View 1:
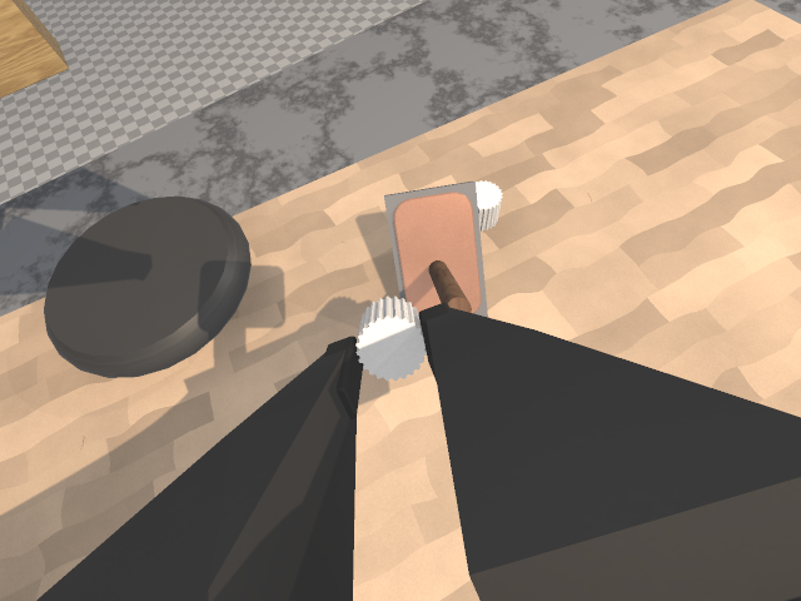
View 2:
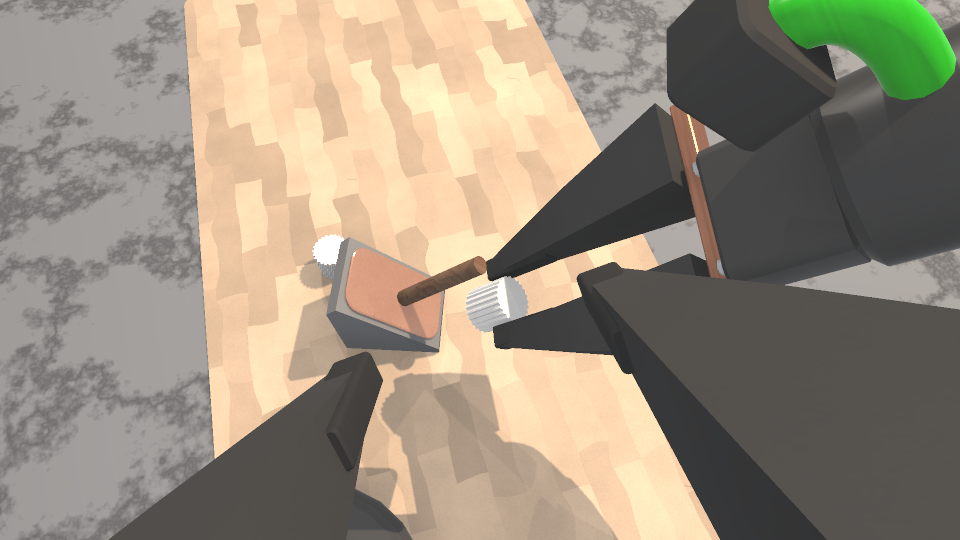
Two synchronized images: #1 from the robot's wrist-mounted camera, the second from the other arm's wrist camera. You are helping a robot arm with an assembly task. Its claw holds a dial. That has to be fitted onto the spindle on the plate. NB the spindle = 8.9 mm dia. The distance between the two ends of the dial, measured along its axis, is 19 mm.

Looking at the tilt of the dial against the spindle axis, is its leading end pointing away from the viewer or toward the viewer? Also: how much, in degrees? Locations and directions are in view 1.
0°
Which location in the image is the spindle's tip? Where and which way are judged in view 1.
(458, 310)
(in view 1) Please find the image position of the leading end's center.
(391, 325)
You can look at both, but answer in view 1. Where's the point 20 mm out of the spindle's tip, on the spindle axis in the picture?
(469, 332)
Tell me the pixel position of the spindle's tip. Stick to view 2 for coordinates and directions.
(480, 264)
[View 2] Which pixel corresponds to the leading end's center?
(481, 310)
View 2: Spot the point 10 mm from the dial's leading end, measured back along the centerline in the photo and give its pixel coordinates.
(497, 304)
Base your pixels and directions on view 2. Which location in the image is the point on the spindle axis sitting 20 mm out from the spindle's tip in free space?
(512, 251)
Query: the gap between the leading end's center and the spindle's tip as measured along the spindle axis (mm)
0.9
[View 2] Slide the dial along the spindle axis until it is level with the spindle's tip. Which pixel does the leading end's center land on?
(480, 310)
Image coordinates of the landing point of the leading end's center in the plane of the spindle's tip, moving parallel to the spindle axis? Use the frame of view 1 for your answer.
(391, 324)
